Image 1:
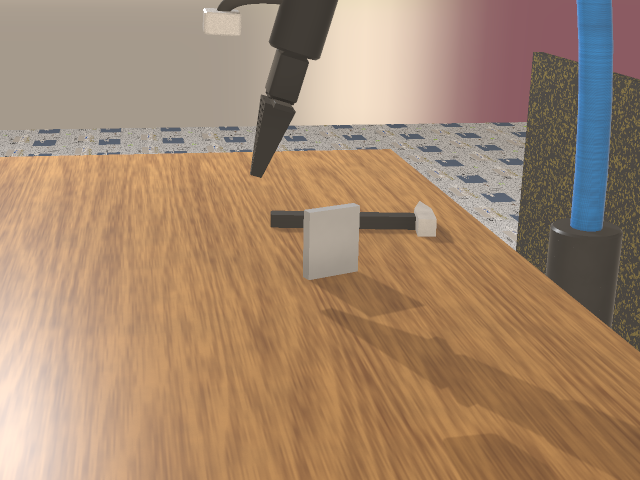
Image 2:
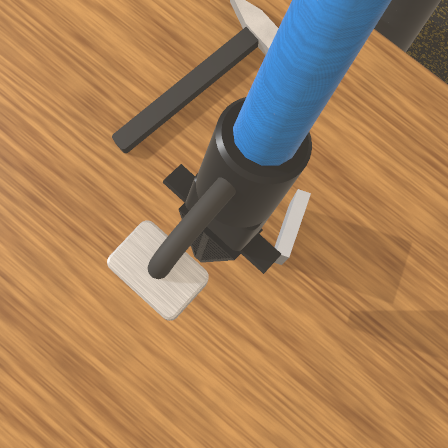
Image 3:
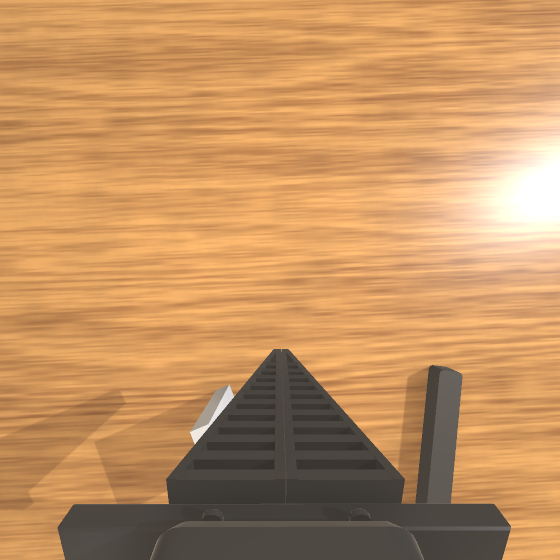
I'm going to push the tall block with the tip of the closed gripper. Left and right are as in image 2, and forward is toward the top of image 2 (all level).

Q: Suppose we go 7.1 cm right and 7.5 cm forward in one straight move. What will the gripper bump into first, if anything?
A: Nothing
